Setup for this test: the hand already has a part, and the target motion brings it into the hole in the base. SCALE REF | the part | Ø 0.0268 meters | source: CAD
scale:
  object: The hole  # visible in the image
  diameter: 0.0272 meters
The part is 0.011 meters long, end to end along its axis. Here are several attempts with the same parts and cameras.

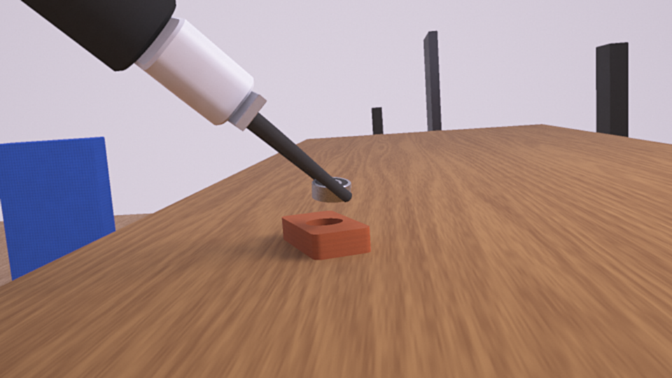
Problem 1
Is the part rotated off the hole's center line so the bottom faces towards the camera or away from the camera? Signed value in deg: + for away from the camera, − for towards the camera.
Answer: +9
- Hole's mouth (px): [324, 221]
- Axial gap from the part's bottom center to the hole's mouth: 20.1 mm

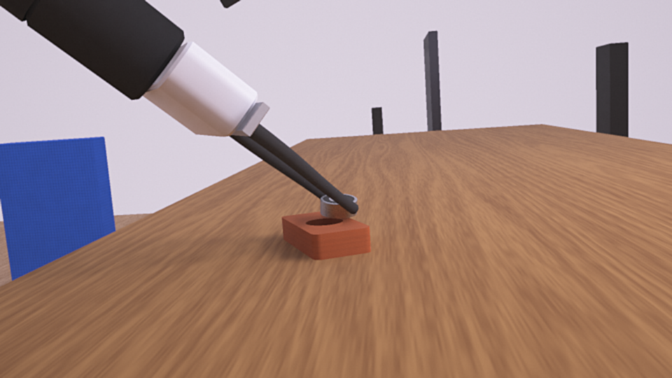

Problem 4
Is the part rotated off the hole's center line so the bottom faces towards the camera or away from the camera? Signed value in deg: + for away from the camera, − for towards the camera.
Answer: +9
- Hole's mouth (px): [324, 221]
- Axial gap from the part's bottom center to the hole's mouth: 4.9 mm

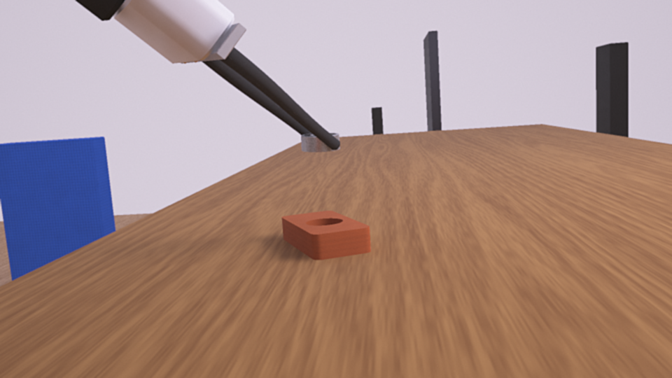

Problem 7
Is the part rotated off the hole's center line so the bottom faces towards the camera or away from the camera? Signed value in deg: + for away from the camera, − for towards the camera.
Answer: +3
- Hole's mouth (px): [324, 221]
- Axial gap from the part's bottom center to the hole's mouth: 52.2 mm

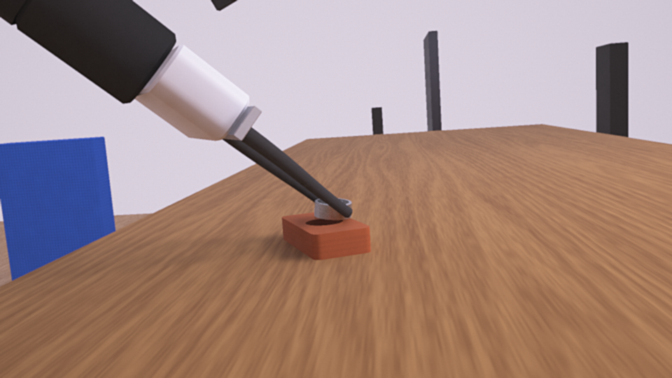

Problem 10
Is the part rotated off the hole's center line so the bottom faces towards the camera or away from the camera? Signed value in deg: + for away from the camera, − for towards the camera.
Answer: +3
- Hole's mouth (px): [324, 221]
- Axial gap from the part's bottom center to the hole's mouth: 3.6 mm

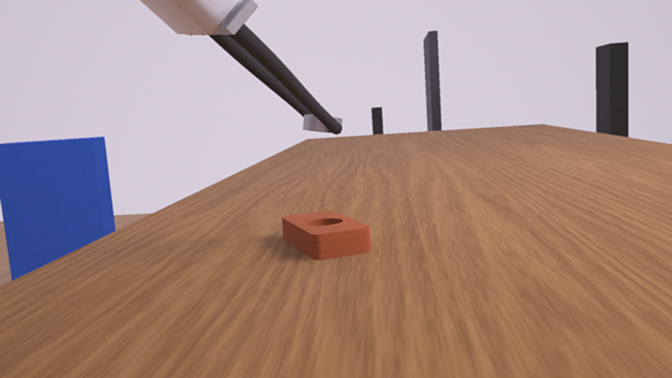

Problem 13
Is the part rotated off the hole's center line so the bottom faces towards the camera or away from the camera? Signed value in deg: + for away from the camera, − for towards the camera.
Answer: -4
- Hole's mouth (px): [324, 221]
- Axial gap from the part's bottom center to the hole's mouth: 64.7 mm

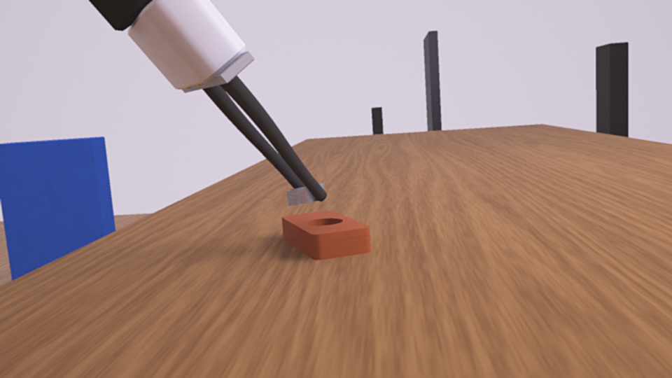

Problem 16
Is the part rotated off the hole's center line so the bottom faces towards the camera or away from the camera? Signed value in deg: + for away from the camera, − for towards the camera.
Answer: -6
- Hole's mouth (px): [324, 221]
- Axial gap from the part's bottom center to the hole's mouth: 17.6 mm
